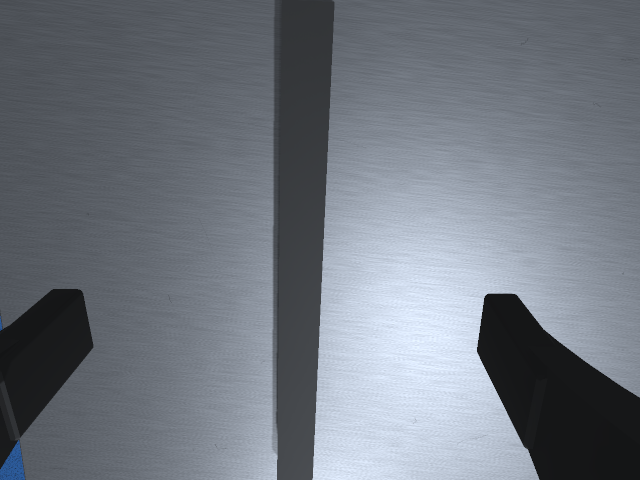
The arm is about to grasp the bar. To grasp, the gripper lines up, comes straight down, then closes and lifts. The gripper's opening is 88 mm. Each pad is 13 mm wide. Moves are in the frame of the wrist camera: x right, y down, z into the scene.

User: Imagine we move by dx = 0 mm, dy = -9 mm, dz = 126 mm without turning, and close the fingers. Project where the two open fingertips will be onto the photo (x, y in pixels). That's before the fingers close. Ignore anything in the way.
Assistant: (214, 257) and (393, 259)

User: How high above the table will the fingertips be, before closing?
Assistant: 6 mm

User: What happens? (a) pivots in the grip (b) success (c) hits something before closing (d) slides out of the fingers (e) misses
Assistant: b
